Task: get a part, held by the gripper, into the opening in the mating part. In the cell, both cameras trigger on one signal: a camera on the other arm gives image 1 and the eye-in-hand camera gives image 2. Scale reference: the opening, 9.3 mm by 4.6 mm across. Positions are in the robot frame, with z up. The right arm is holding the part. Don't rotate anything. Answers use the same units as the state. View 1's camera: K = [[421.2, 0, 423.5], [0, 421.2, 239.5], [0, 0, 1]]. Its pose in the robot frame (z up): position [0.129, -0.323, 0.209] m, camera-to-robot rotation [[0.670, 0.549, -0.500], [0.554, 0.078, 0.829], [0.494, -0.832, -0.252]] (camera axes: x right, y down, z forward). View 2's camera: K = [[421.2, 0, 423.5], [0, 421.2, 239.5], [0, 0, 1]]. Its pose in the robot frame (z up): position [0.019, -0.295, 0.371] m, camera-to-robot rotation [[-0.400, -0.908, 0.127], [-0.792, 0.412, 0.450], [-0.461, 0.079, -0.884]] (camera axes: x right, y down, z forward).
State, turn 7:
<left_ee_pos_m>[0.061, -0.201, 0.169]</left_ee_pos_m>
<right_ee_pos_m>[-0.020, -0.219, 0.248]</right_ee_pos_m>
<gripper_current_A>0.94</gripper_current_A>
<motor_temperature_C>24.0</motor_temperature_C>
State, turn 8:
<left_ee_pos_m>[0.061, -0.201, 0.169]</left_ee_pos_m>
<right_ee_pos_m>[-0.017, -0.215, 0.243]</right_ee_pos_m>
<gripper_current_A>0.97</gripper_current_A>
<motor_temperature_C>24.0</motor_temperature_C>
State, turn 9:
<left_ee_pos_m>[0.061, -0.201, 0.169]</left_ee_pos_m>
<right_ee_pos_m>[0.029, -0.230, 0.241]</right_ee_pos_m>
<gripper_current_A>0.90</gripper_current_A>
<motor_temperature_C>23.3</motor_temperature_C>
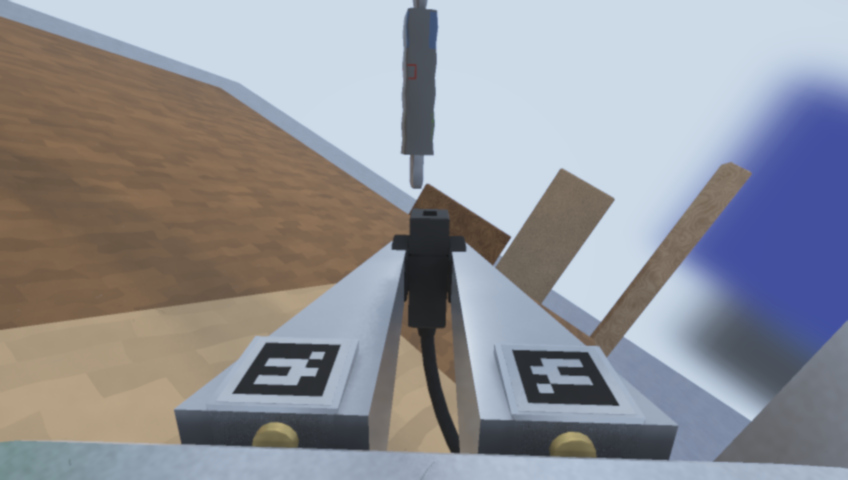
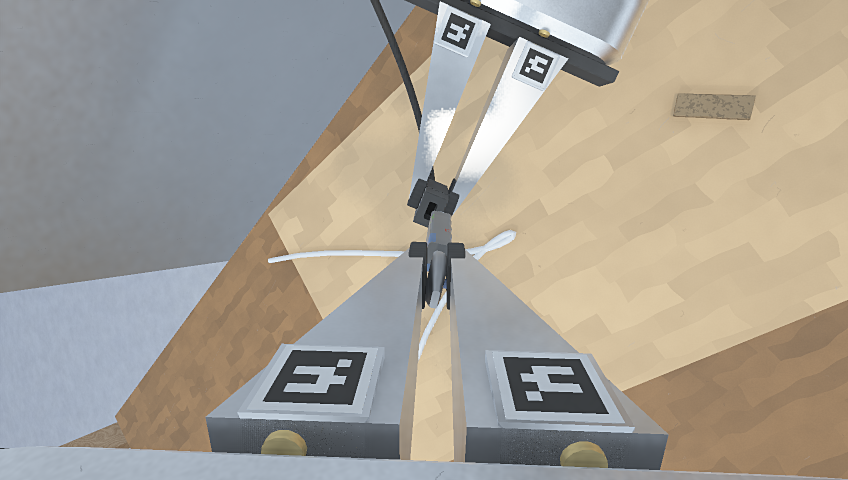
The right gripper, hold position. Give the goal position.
[0.029, -0.230, 0.241]
